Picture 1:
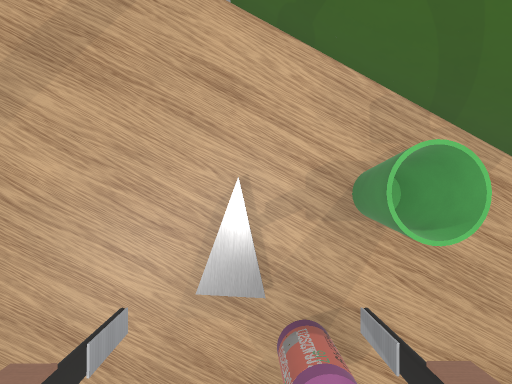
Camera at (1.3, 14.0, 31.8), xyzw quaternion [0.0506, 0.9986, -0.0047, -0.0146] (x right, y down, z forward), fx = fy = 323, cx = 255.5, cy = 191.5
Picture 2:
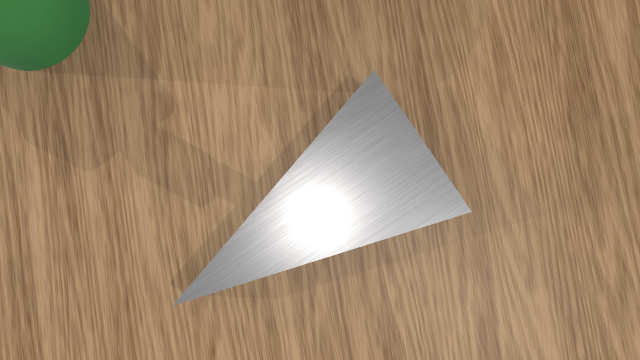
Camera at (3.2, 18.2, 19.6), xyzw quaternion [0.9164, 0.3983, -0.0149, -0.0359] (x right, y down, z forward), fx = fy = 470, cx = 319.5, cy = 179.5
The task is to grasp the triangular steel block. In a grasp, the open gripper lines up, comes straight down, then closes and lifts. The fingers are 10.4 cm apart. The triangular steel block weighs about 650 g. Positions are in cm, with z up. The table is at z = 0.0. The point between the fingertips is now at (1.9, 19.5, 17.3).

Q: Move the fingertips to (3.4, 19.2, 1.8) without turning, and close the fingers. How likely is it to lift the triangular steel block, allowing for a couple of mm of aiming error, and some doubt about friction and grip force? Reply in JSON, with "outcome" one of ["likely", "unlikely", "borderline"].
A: {"outcome": "likely"}

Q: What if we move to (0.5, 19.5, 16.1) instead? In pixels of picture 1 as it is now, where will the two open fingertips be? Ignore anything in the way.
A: (166, 307) and (380, 307)

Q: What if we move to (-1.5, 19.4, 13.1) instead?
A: (213, 284) and (392, 284)
